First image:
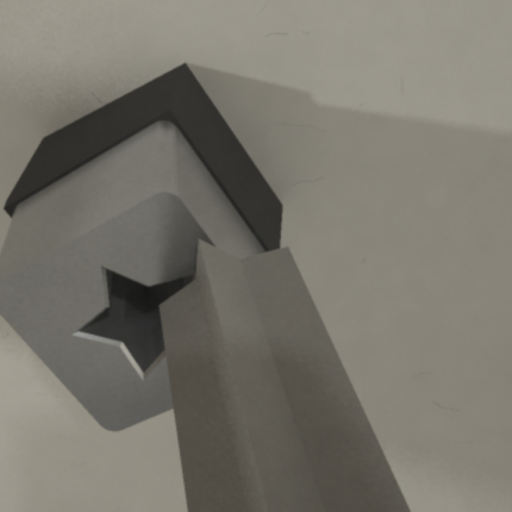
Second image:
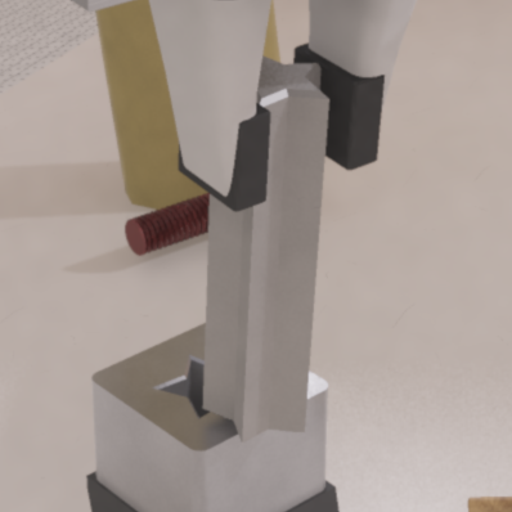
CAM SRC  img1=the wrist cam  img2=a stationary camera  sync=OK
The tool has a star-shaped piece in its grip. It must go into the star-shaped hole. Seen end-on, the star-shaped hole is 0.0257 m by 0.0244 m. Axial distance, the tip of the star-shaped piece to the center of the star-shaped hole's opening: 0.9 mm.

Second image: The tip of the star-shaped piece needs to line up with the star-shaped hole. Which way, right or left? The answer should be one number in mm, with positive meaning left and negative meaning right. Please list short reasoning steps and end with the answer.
Tip at (257, 413), star-shaped hole at (212, 385)
Gap along the axis ≈ 0.9 mm
Pushed straight in, it lands at (257, 417)
Its miss has a component of 45.3 px right
Scale that way ≈ 4.19 px/mm
Offset = 45.3 / 4.19 = 10.8 mm
=> 10.8

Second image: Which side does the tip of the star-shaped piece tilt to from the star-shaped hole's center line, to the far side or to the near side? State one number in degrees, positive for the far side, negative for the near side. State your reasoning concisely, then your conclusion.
If it were straight, the star-shaped piece would be seen about 55° from end-on
It's seen about 51° from end-on
Its tail end leans 55 - 51 = 4° to the near side, so its tip points to the far side
=> 4

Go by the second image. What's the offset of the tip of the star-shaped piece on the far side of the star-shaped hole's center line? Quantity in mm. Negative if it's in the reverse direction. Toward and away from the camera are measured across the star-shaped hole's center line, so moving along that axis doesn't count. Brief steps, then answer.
The second image: tip at (257, 413), star-shaped hole at (212, 385)
The first image: tip at (230, 289), star-shaped hole at (146, 321)
Let g be the gap along the axis, d the offset away from the second image's camera, and s the offset to the right in the second image
s ≈ 10.8 mm
In the second image it looks -6.7 mm out along the axis: 0.83 g + 0.55 d - 0.01 s = -6.7
In the first image it looks 14.7 mm across the axis (right is positive): -0.99 d + 0.13 s = 14.7
Solving: g = 1.0 mm, d = -13.4 mm
=> -13.4

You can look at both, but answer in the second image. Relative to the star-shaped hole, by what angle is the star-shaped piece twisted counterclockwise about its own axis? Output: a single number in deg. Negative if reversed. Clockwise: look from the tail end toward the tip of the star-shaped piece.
-5
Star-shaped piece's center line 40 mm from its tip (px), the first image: (287, 478)
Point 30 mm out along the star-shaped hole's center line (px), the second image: (211, 277)
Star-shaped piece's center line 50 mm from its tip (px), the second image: (267, 234)
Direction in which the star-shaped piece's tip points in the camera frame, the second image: [0.01, 0.86, 0.50]
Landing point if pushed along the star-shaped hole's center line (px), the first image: (230, 285)

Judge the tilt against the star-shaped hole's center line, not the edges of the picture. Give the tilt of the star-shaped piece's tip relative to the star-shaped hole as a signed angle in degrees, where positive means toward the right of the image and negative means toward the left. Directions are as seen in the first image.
-5°

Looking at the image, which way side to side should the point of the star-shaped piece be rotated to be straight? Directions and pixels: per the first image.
Right
